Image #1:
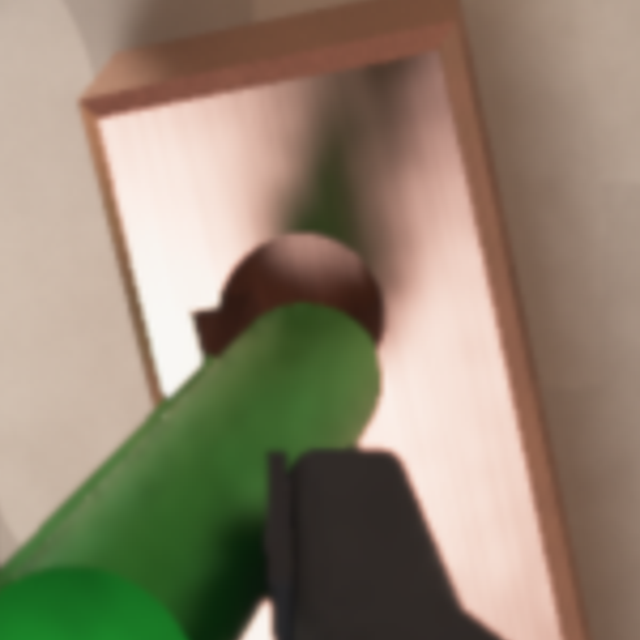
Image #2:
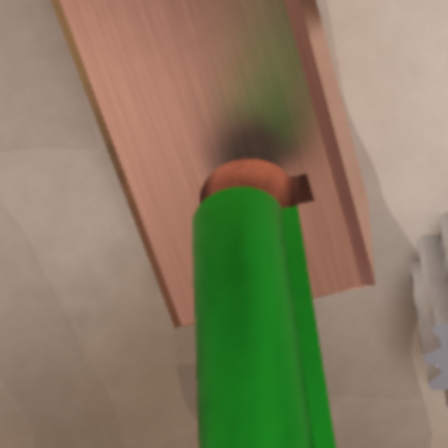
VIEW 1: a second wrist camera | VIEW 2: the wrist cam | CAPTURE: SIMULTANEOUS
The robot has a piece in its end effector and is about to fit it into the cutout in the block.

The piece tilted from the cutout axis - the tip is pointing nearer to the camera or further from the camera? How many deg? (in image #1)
3° further
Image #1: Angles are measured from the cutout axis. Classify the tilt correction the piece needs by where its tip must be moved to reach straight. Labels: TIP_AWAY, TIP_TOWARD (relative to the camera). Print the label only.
TIP_TOWARD
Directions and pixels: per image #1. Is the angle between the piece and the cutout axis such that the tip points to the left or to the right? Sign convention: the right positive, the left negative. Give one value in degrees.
+7
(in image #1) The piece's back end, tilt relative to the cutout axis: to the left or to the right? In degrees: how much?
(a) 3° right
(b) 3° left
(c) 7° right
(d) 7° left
d
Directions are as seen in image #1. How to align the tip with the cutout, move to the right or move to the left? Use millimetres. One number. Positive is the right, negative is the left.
-1.6
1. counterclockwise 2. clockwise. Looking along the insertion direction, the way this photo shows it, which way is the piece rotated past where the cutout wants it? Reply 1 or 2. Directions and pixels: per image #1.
2
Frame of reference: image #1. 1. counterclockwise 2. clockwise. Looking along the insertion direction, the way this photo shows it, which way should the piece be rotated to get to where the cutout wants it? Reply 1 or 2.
1
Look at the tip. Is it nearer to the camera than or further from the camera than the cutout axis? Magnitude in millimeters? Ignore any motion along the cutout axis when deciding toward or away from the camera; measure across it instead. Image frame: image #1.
2.3 mm further
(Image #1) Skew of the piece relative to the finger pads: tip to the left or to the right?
right
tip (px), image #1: (306, 380)
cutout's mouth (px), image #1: (300, 317)
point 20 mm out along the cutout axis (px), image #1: (282, 394)
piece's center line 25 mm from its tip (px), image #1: (244, 461)
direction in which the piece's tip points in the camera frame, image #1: [0.21, -0.17, 0.96]
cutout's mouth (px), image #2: (249, 200)
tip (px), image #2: (238, 222)
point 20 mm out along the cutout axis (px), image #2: (242, 296)
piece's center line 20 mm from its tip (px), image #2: (247, 336)
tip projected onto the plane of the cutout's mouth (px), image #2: (241, 185)
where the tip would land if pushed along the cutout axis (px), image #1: (313, 348)
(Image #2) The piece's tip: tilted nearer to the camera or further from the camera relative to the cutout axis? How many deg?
4° nearer
